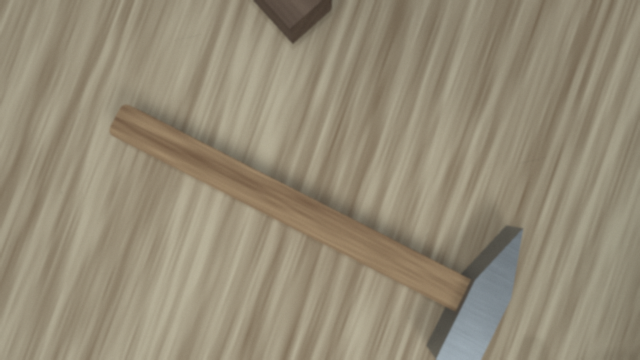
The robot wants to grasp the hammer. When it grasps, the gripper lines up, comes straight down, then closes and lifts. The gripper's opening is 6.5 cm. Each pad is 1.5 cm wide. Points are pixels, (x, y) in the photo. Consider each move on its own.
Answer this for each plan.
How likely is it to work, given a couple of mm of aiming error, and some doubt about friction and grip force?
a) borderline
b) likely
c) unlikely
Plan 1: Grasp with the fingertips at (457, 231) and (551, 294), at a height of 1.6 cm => b
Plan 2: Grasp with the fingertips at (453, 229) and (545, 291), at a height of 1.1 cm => b
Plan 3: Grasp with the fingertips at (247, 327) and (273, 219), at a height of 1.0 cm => c
